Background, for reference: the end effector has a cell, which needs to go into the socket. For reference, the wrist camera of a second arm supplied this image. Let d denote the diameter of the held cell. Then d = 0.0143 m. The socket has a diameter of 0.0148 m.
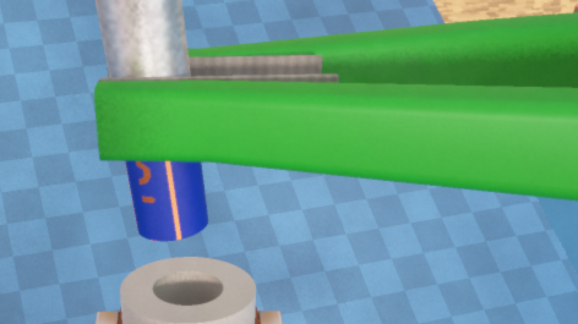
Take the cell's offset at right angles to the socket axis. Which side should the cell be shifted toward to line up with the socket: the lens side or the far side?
the lens side
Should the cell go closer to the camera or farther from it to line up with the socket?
Closer
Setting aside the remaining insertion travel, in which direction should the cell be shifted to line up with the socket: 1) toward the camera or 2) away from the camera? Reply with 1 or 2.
1
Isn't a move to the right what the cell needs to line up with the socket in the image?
Yes
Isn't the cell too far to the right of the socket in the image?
No
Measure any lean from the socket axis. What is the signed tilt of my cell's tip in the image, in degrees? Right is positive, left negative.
7°
